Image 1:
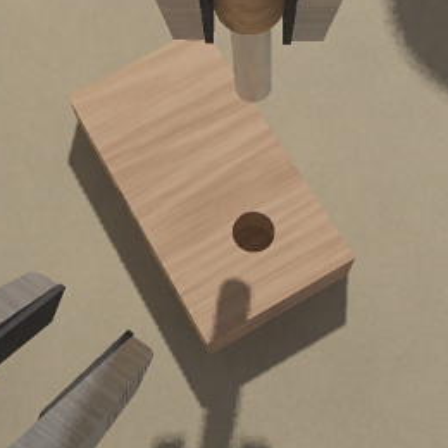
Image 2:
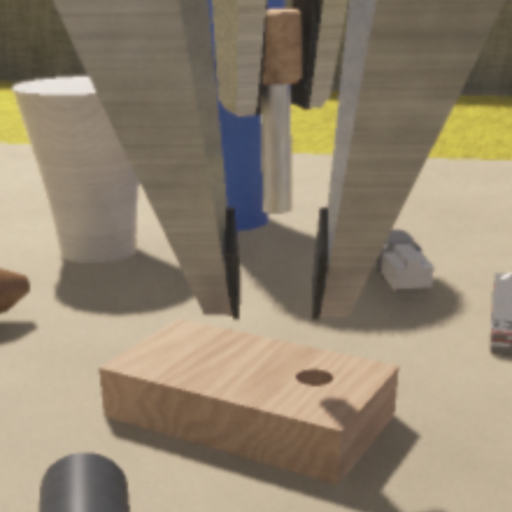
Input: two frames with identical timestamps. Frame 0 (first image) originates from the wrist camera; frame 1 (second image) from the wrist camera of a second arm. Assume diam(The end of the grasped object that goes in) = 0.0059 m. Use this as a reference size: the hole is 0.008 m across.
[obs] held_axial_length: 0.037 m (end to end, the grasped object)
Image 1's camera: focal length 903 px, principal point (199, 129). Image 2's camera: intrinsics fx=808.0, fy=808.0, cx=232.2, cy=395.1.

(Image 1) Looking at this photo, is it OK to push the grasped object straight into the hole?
No. Move the grasped object 14.6 mm to the near side. Then slide it straight in.
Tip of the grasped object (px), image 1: (253, 85)
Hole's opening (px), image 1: (253, 231)
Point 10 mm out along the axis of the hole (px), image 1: (254, 215)
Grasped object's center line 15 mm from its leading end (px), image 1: (251, 40)
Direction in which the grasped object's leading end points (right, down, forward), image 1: [0.07, 0.39, 0.92]
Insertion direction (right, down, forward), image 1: [0.05, 0.39, 0.92]
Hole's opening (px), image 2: (314, 377)
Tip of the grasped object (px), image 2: (277, 210)
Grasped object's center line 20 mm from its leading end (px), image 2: (276, 107)
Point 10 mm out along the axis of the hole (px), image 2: (316, 333)
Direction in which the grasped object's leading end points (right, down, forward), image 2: [0.04, 0.88, 0.48]
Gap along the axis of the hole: 32.0 mm
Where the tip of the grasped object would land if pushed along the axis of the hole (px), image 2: (276, 352)
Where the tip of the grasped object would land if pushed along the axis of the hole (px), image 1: (251, 158)
